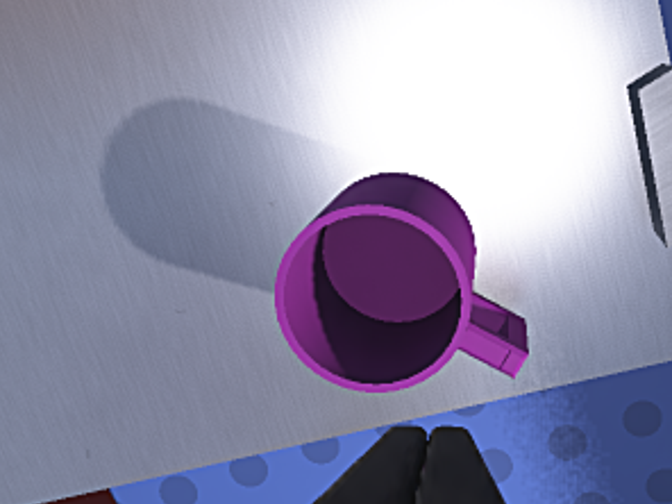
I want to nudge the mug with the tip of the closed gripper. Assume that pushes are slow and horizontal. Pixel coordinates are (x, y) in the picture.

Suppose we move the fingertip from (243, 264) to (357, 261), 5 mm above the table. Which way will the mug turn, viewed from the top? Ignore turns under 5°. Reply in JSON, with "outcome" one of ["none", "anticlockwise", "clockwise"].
{"outcome": "none"}
